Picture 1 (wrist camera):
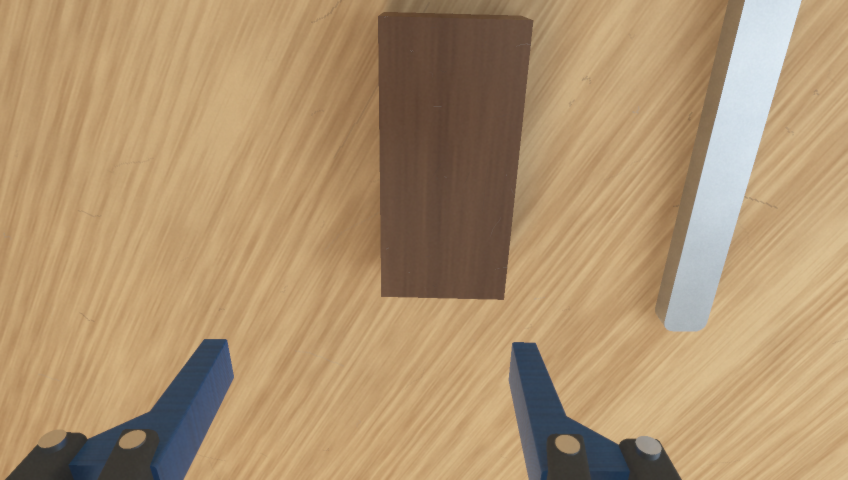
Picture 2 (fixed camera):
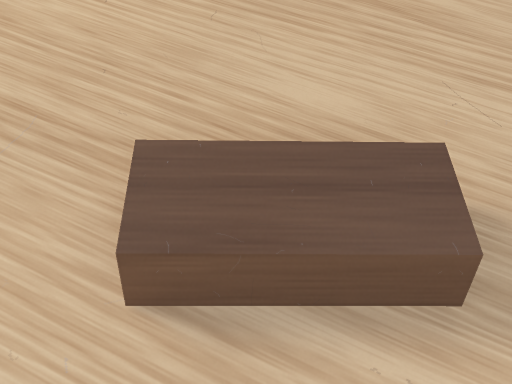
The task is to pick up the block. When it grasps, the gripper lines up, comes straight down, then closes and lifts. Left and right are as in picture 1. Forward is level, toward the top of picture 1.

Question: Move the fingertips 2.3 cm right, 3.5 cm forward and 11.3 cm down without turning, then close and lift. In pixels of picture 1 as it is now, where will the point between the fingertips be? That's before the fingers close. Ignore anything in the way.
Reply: [448, 119]

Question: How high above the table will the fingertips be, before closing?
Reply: 0.9 cm

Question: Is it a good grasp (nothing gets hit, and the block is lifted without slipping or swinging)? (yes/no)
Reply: yes
